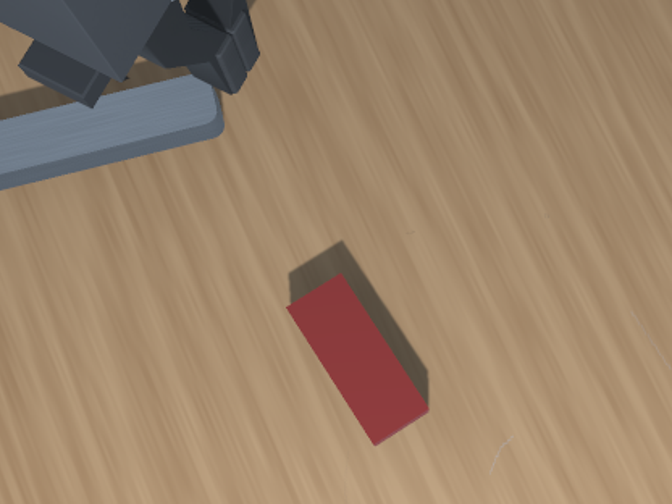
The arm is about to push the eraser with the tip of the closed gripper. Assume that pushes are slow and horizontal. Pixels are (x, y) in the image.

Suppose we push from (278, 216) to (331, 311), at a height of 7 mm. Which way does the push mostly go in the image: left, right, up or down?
down

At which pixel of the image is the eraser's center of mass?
(358, 360)

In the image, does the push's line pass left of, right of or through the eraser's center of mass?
Through it

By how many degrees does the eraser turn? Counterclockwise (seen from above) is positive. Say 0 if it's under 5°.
0
